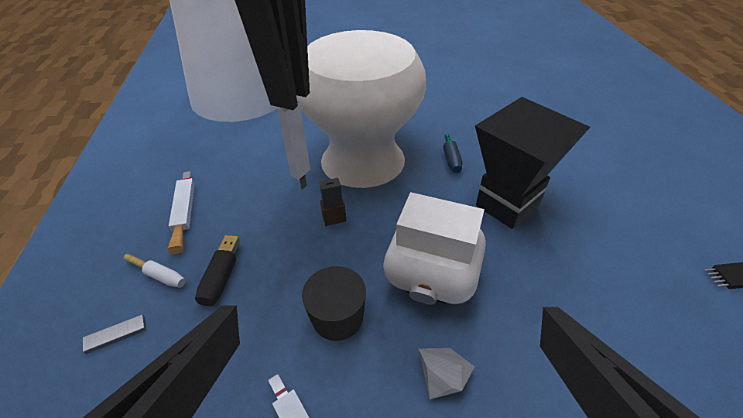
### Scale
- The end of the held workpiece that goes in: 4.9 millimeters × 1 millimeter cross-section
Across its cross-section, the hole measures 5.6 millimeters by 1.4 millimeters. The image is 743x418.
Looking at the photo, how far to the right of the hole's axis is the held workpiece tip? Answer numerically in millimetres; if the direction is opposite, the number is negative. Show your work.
Bottom at [303, 187], hole at [330, 183]
Gap along the axis ≈ 0.9 mm
Pushed straight in, it lands at [303, 188]
Its miss has a component of 26.7 px left
Scale that way ≈ 1.72 px/mm
Offset = 26.7 / 1.72 = 15.5 mm
Answer: -15.5
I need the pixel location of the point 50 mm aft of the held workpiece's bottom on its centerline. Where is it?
[289, 112]
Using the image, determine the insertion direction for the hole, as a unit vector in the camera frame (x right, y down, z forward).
[0.02, 0.70, 0.71]
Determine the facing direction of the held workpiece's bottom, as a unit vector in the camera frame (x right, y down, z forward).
[0.02, 0.70, 0.71]
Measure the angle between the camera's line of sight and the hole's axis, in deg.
48°
